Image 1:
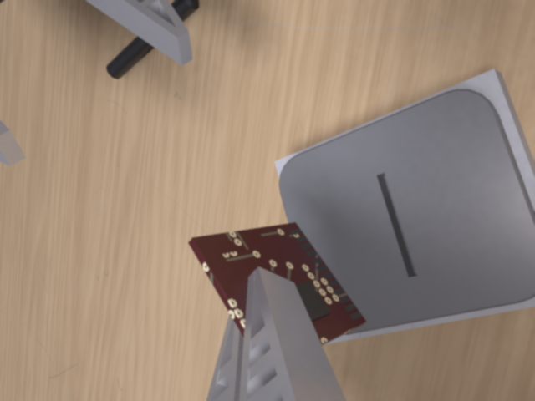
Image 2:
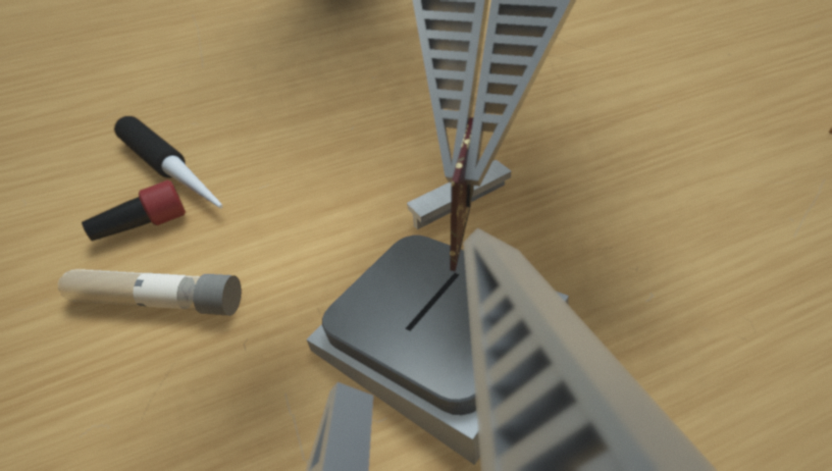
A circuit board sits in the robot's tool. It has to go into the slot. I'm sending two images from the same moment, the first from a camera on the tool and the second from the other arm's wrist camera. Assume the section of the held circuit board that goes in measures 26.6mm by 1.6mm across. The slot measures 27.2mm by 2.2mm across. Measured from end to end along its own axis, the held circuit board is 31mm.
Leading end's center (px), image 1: (327, 271)
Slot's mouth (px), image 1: (396, 224)
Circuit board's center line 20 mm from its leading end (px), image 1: (267, 289)
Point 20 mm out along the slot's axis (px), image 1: (369, 227)
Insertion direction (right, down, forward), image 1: [0.53, 0.00, 0.85]
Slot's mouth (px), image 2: (433, 300)
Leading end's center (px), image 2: (461, 236)
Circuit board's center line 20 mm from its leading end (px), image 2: (463, 181)
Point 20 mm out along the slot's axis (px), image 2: (422, 254)
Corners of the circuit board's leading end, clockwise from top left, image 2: (465, 204), (471, 205), (455, 272), (449, 271)
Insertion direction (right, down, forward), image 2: [0.18, 0.75, 0.63]
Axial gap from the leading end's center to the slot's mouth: 25.6 mm
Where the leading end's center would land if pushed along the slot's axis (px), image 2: (470, 297)
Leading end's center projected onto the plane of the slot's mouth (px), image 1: (368, 259)
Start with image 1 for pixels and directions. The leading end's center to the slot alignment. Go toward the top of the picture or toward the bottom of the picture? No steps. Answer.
Up
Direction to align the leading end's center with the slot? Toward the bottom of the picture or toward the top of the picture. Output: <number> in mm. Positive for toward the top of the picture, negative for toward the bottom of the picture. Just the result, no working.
7.3
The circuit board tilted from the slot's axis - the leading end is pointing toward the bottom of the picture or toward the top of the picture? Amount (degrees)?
Up, 1°
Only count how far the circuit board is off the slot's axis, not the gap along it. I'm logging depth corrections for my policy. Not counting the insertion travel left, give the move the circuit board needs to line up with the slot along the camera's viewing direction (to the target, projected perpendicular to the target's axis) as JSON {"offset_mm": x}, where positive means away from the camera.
{"offset_mm": -9.4}
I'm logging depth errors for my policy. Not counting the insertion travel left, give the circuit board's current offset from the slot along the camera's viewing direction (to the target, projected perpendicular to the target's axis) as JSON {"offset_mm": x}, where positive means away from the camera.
{"offset_mm": 9.4}
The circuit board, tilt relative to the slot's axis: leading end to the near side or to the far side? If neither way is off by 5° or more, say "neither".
Near side
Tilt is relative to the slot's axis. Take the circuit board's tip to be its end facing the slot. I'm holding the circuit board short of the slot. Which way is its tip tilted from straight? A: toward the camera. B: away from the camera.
A
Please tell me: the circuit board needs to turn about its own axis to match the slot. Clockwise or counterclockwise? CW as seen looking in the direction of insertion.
Clockwise
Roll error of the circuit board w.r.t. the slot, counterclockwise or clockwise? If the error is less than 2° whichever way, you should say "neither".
Counterclockwise
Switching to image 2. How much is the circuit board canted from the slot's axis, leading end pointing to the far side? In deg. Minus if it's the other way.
6
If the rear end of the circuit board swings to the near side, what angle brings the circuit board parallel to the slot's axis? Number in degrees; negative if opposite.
-6
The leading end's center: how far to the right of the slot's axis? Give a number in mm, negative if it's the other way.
11.8
